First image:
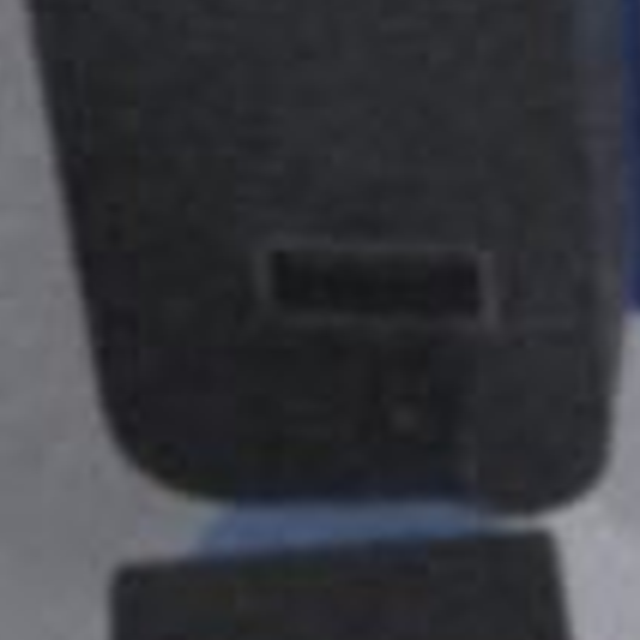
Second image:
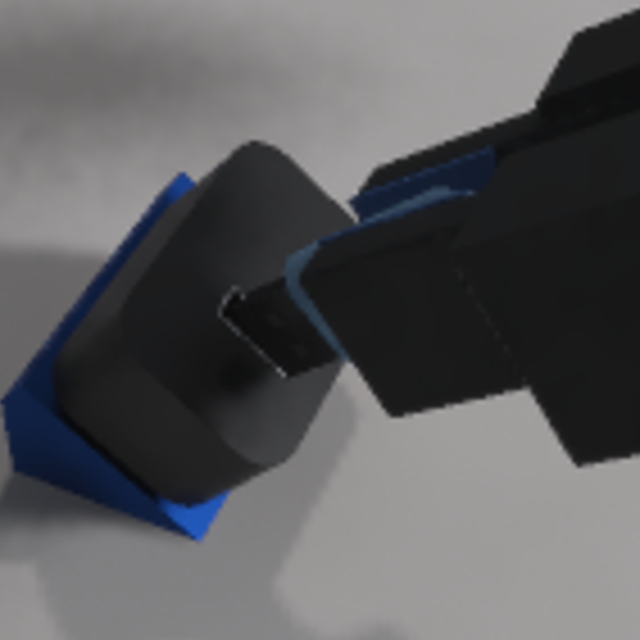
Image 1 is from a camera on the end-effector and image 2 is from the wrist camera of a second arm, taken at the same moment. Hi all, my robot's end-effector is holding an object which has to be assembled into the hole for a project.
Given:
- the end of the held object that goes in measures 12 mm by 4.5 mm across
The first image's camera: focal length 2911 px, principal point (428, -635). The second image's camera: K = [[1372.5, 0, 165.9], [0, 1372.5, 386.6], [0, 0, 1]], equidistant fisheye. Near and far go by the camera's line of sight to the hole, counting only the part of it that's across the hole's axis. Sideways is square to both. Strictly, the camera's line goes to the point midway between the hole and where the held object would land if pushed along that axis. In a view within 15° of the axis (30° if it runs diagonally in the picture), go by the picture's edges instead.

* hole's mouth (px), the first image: (374, 283)
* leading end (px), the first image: (365, 373)
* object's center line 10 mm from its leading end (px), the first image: (357, 517)
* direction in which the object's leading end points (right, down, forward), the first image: [0.02, -0.46, 0.89]
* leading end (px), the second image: (267, 335)
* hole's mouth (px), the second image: (260, 332)
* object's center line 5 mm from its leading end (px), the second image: (291, 325)
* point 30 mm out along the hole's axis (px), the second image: (402, 237)
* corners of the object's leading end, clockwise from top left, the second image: (247, 291), (302, 358), (287, 380), (230, 312)
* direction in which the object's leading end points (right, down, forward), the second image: [-0.58, 0.23, 0.78]
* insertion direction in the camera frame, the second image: [-0.52, 0.35, 0.78]
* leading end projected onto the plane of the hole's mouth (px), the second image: (250, 346)
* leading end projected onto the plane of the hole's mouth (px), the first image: (377, 325)
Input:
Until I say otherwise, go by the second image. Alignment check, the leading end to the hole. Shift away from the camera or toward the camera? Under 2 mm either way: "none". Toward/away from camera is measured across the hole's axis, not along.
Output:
away
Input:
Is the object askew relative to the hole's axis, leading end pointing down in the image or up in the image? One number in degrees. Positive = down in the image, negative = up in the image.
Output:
-8
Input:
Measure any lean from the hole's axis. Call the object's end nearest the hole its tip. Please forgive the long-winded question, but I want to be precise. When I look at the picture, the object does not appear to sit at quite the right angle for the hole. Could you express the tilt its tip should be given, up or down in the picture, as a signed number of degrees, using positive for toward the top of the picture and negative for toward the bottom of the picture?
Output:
-8°
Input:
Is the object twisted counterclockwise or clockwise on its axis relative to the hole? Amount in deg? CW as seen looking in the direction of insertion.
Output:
clockwise, 3°
